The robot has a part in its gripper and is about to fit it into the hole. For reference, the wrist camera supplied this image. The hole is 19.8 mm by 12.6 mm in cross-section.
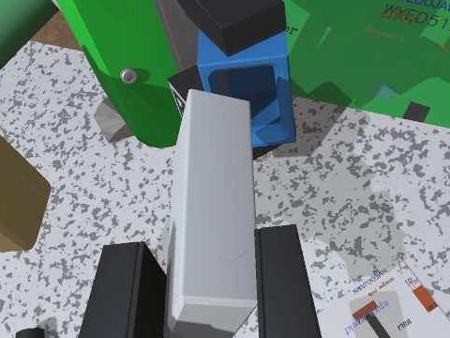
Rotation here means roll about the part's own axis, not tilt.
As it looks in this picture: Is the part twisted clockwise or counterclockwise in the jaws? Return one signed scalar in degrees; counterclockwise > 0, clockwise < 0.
-25
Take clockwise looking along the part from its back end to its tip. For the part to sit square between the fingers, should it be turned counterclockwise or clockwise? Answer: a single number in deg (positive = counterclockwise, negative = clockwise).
+25
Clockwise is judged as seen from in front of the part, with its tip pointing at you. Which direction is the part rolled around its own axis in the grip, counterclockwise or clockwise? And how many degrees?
counterclockwise, 25°
